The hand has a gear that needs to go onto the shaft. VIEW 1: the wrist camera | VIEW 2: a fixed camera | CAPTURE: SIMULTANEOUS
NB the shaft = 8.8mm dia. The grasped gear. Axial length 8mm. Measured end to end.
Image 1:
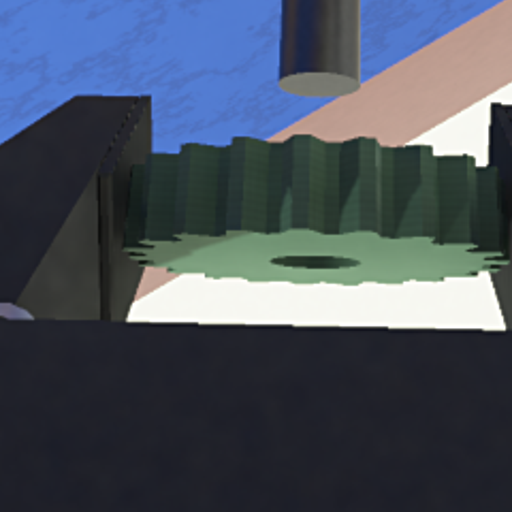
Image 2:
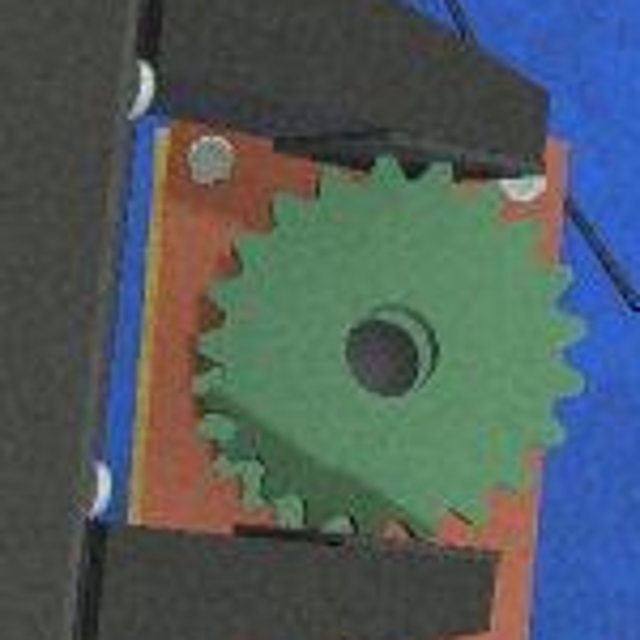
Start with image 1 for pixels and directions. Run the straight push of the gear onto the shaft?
Yes. It's lined up and straight, so slide it straight on.
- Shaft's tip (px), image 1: (319, 85)
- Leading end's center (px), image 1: (317, 182)
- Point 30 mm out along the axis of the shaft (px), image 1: (312, 397)
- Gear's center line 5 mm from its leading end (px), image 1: (316, 233)
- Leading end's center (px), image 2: (385, 355)
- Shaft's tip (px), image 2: (377, 362)
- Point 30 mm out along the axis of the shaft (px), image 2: (402, 341)
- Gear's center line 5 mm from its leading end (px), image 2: (389, 352)
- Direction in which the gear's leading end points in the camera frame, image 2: [0.05, -0.06, 1.00]
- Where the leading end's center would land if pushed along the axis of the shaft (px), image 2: (377, 362)
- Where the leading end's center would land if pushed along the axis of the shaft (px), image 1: (319, 85)
